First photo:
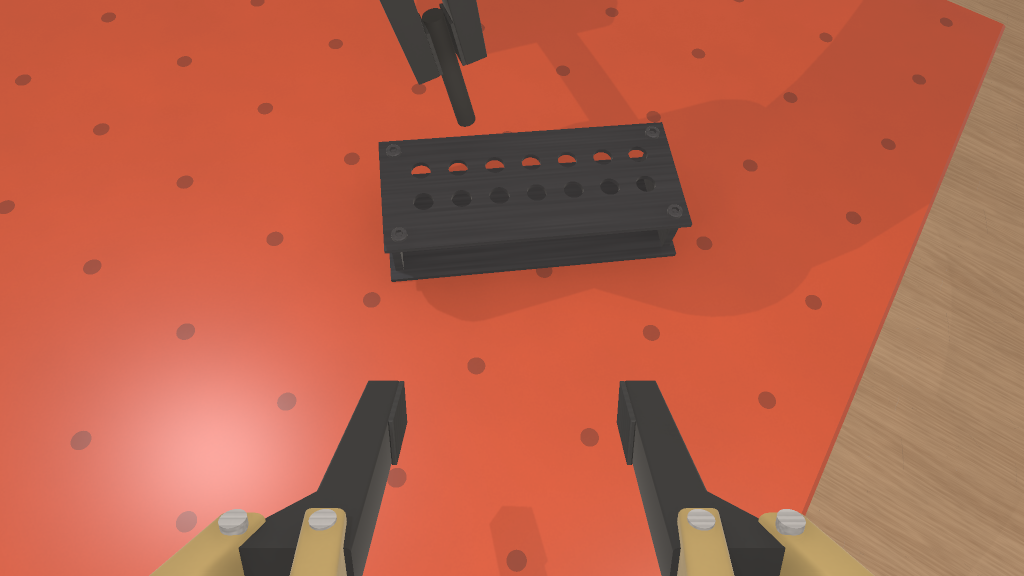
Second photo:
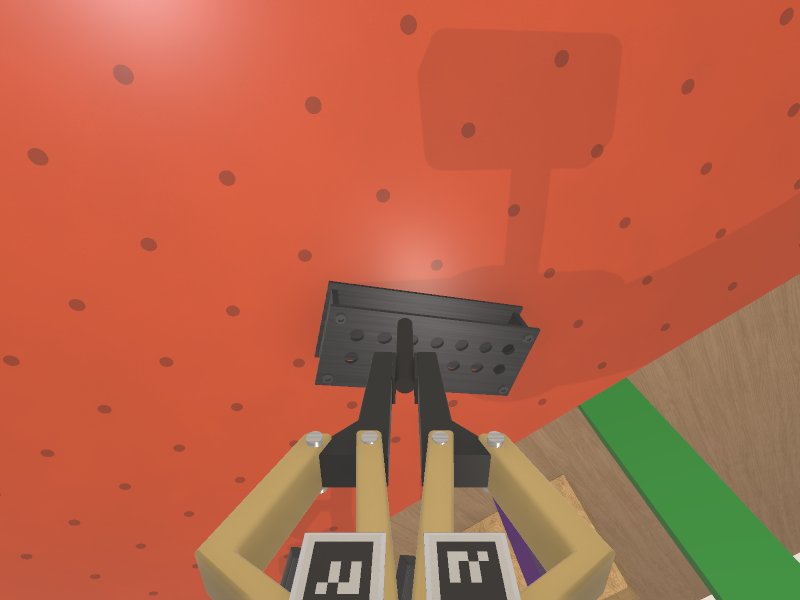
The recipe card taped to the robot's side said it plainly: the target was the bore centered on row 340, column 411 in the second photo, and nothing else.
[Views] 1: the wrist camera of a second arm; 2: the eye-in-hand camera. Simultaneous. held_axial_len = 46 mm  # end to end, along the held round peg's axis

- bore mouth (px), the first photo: (494, 164)
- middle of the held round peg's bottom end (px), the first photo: (466, 119)
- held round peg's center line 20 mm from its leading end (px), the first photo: (453, 78)
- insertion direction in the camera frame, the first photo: [-0.05, 0.45, 0.89]
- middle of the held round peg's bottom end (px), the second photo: (404, 324)
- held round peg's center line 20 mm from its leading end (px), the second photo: (404, 347)
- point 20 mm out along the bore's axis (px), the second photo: (420, 367)
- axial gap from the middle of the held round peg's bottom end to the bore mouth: 8.8 mm
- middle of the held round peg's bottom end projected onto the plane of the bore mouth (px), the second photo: (401, 313)
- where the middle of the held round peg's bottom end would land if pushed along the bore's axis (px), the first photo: (466, 135)
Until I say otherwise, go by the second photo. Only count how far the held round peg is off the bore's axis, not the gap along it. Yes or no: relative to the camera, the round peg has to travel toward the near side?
No
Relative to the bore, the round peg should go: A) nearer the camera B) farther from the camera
B
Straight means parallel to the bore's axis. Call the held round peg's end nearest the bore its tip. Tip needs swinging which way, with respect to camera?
Toward the camera.
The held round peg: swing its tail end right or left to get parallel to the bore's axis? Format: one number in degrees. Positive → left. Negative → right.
-8
